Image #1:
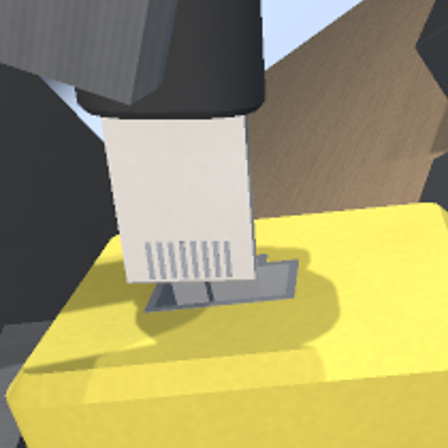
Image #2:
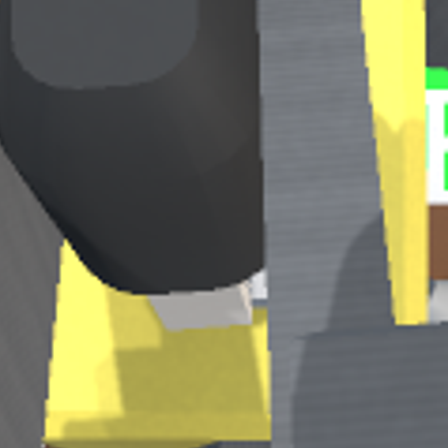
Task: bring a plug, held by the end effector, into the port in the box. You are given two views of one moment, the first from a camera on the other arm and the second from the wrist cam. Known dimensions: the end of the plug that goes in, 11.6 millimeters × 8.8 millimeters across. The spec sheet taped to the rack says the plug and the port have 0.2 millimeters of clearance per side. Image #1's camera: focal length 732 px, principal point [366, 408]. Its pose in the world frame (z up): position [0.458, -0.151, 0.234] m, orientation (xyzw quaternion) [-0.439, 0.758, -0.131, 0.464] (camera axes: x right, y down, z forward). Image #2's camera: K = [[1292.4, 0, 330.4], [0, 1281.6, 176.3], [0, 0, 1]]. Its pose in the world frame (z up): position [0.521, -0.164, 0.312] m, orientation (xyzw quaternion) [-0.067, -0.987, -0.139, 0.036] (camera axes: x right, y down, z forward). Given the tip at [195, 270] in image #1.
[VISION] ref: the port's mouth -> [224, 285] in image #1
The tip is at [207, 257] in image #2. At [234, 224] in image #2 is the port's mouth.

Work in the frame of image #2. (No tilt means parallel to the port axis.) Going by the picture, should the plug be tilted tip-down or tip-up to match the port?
tip-up
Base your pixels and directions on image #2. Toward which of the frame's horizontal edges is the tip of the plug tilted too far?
Toward the bottom edge
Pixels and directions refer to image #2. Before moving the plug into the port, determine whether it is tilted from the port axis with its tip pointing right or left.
right
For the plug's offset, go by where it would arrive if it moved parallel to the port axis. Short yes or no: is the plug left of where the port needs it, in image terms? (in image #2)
Yes
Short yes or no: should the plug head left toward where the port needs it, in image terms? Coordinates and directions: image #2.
No
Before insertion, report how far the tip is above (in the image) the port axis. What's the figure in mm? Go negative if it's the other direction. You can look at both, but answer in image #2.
-3.0
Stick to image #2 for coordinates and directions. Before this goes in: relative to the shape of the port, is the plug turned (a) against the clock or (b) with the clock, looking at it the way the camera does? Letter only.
a
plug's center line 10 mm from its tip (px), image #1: [183, 164]
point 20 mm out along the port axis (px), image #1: [173, 54]
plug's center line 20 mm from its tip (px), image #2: [169, 162]
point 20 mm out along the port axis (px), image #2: [217, 155]
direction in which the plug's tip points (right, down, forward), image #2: [0.04, 0.37, 0.93]
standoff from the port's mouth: 0.9 mm
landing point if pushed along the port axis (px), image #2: [208, 260]
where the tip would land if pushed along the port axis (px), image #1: [197, 279]
